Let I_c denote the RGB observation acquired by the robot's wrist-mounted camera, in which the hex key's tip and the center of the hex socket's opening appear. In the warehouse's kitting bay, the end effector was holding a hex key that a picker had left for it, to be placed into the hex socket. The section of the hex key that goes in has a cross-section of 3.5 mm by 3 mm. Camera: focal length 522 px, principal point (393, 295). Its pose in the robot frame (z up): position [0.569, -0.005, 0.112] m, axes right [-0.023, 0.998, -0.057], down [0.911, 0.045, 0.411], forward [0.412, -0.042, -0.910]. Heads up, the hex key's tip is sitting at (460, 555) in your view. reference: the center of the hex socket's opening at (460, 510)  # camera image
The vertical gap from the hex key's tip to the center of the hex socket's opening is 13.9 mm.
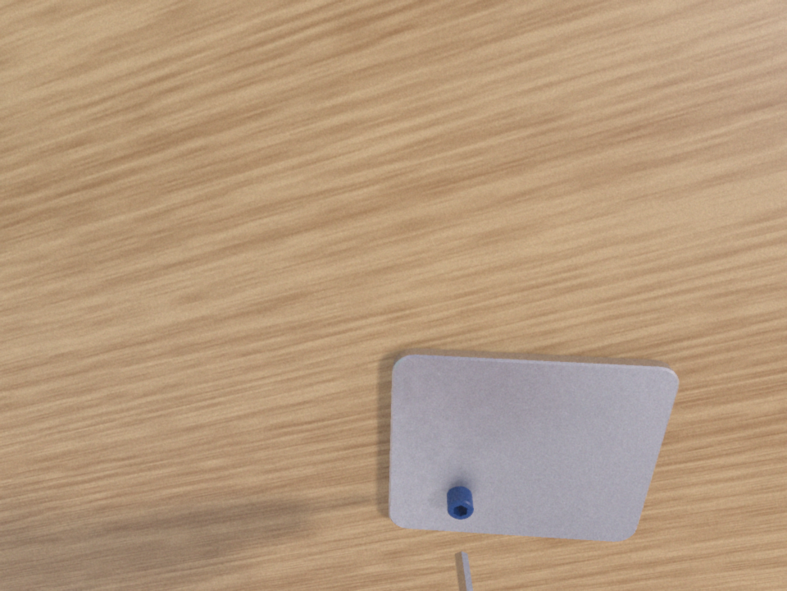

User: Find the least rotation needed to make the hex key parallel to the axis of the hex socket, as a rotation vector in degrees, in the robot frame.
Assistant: [3, 0, 0]
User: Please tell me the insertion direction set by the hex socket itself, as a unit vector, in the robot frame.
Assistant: [0.00, 0.00, -1.00]
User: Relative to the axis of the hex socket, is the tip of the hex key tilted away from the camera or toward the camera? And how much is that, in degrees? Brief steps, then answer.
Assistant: If it were straight, the hex key would be seen about 51° from end-on
It's seen about 51° from end-on
Its rear end leans 51 - 51 = 0°
Answer: 0°
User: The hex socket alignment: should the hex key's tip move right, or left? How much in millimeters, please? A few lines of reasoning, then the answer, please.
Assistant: Tip at (460, 555), hex socket at (460, 510)
Gap along the axis ≈ 13.9 mm
Pushed straight in, it lands at (457, 509)
Its miss has a component of 2.7 px left
Scale that way ≈ 3.82 px/mm
Offset = 2.7 / 3.82 = 0.7 mm
Answer: Right, 0.7 mm
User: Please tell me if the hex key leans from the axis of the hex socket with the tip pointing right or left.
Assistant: Left
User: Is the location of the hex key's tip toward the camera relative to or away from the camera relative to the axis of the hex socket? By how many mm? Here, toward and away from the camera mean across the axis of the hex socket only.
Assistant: Toward, 0.4 mm
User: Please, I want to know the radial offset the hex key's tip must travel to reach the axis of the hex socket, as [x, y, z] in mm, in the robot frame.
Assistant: [0.3, 0.8, 0.0]
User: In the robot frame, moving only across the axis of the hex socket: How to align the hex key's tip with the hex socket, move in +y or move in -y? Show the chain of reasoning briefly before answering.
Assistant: Move right ≈ 0.7 mm, along [-0.13, 0.99, 0.00]
Move away from the camera ≈ 0.4 mm, along [0.99, 0.13, 0.00]
y: 0.7 × 0.99 + 0.4 × 0.13 = 0.7 mm
Answer: +y
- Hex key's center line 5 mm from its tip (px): (463, 574)
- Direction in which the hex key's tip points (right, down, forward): [0.00, -0.41, 0.91]
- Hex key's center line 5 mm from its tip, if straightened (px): (462, 574)
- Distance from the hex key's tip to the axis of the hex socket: 0.8 mm
